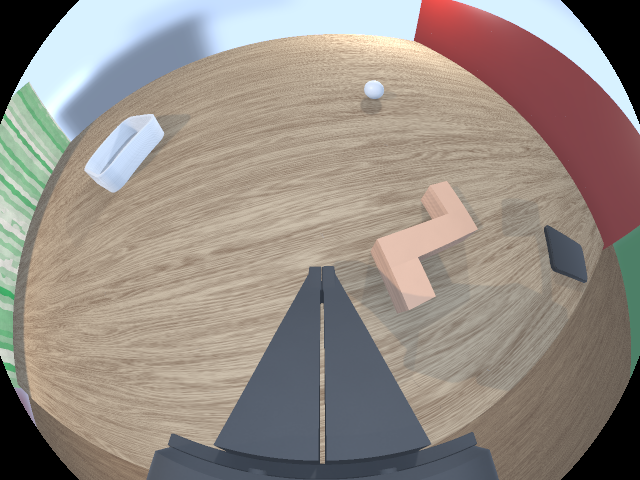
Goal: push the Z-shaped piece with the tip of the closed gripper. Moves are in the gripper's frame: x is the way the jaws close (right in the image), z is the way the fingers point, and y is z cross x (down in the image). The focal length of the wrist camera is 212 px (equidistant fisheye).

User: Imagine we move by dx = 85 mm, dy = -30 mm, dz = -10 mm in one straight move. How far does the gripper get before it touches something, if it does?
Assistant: About 40 mm
